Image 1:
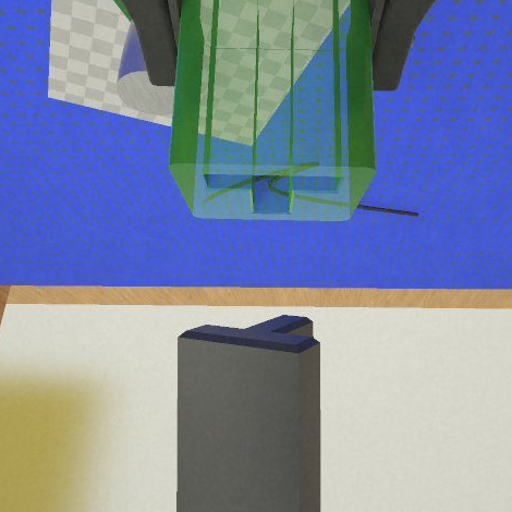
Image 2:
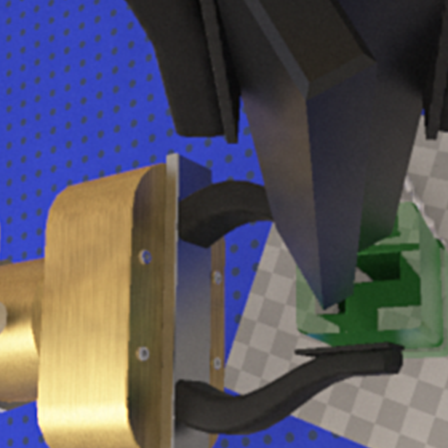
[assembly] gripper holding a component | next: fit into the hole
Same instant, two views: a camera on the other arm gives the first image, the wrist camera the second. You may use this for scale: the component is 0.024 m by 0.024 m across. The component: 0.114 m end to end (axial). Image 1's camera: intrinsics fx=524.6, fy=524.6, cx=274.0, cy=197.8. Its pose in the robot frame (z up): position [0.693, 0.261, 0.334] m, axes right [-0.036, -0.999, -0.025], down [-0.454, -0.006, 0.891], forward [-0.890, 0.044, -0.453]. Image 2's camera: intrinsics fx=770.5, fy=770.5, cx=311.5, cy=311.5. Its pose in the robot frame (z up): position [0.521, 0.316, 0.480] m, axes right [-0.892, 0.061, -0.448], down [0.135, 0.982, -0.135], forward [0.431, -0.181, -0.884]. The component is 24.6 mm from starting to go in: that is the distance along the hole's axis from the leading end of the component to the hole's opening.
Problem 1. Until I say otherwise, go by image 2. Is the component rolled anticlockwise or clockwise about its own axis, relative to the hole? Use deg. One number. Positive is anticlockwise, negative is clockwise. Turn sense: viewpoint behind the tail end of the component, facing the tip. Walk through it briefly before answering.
Across its tip, its midline runs from [303, 268] to [380, 225]
Matched to the hole, that would run from [297, 247] to [386, 246]
So it's rolled about 29° anticlockwise
=> 29

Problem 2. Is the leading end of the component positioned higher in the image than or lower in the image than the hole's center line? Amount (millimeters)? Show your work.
Tip at [341, 246], hole at [356, 268]
Gap along the axis ≈ 24.6 mm
Pushed straight in, it lands at [364, 267]
Its miss has a component of 0.1 px toward the top of the picture
Scale that way ≈ 3.52 px/mm
Offset = 0.1 / 3.52 = 0.0 mm
=> 0.0 mm

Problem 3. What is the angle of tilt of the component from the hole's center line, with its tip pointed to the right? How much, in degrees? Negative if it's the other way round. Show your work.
Tip at [341, 246]
50 mm back along its center line: [343, 173]
If it were straight, that would be at [274, 183]
The difference has a component of 67.3 px to the right
At about 5.2 px/mm, that's 67.3 / 5.2 = 12.9 mm
Its tail end leans asin(12.9 / 50) = 15° that way, so its tip points to the left
=> -15

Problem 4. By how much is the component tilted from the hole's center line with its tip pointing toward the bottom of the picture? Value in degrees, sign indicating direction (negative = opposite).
1

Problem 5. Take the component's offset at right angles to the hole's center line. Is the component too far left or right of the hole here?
right

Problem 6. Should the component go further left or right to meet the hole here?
left

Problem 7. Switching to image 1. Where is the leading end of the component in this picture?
[269, 325]

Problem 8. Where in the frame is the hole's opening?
[271, 197]

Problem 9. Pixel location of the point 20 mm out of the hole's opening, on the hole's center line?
[269, 299]

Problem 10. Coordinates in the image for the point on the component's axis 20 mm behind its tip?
[269, 433]

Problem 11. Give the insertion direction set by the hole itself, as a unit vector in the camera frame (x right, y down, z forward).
[0.02, -0.96, 0.29]

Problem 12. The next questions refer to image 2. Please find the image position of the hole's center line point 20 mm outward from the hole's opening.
[338, 251]

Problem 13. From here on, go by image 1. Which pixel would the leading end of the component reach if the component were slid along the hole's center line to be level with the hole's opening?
[271, 200]

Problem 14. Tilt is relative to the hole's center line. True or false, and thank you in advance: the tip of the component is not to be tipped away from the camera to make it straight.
False
